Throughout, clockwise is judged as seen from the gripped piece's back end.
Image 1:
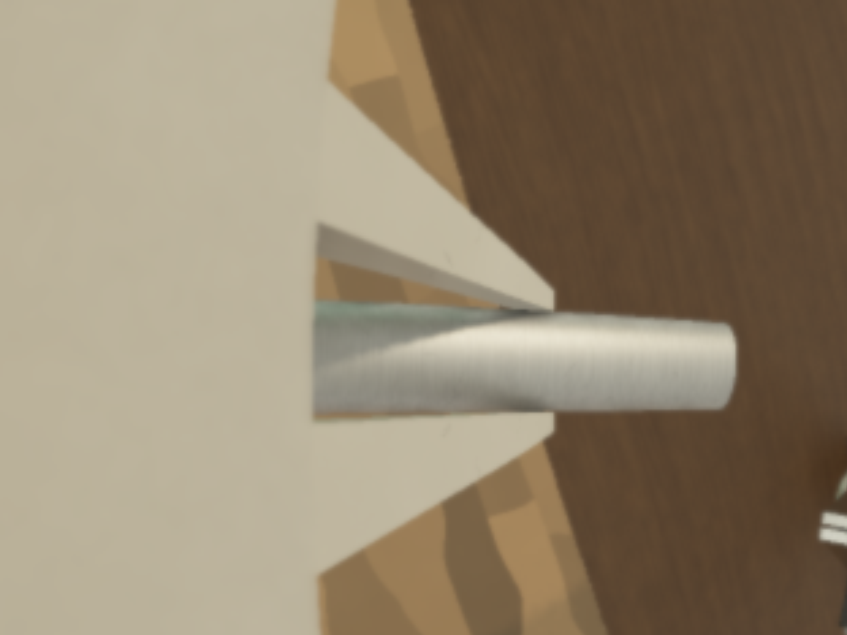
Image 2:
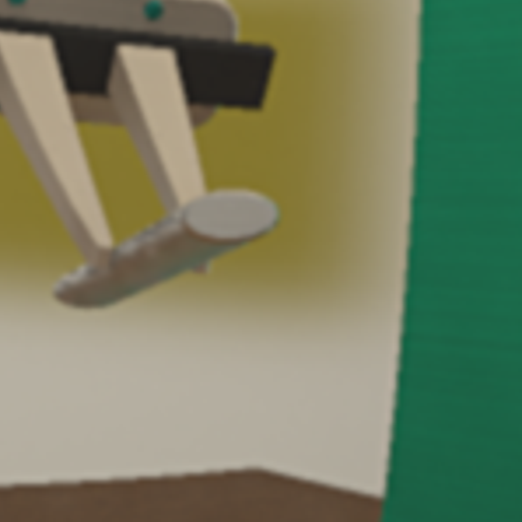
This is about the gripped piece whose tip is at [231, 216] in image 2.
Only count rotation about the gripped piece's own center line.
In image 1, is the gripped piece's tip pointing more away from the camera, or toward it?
away

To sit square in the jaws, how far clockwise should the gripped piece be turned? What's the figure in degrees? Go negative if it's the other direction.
-6.9

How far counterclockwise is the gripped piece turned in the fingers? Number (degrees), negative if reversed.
-6.9
